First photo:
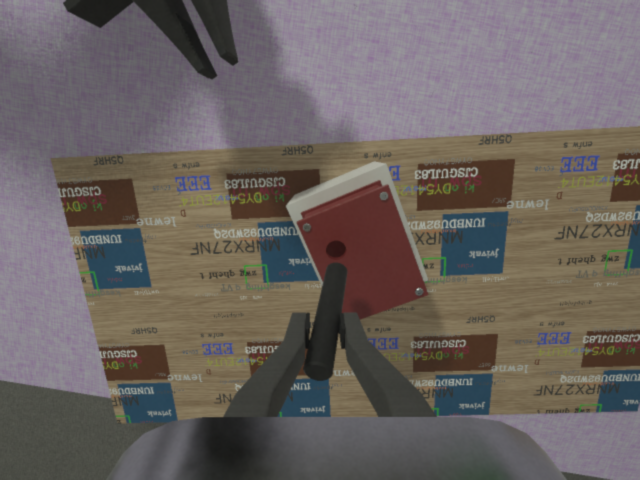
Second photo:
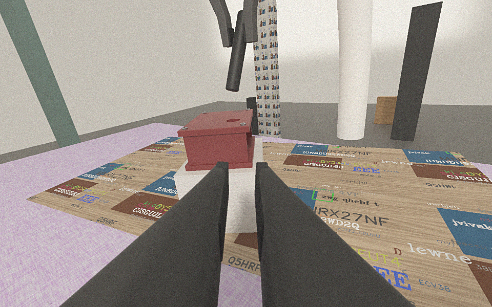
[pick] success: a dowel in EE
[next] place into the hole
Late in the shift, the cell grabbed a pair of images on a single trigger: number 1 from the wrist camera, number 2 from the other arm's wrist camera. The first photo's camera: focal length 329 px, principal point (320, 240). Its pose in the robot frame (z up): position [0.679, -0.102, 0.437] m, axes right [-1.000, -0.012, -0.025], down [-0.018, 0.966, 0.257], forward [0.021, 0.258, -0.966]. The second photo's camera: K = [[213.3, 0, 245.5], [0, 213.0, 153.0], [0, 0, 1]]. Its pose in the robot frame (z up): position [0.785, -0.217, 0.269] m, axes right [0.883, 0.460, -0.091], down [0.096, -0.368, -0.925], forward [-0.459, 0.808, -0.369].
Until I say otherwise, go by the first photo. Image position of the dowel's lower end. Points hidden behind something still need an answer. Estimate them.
(336, 270)

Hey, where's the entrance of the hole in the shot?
(336, 250)

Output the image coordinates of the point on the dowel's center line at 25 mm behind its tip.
(331, 298)

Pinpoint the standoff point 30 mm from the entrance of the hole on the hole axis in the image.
(337, 264)

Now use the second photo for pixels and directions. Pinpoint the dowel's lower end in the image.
(231, 90)

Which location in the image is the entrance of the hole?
(233, 120)

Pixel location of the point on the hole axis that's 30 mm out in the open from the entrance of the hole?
(229, 89)

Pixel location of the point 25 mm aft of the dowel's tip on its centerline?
(236, 64)

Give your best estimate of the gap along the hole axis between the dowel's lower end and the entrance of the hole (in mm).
28.2

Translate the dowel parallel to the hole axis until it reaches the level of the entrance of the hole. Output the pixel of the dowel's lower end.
(235, 119)

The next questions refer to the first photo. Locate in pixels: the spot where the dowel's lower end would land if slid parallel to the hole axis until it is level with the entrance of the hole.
(335, 255)

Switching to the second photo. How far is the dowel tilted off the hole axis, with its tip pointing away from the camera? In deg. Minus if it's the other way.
-12

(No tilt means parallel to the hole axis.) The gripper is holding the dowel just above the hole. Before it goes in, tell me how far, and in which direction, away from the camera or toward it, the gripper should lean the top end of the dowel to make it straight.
12 degrees, toward the camera

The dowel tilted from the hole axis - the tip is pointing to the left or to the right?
Left

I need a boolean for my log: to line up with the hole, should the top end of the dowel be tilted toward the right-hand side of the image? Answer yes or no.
no

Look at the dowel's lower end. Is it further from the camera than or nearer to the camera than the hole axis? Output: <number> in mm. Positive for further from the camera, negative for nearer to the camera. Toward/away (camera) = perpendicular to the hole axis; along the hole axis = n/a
+3.3
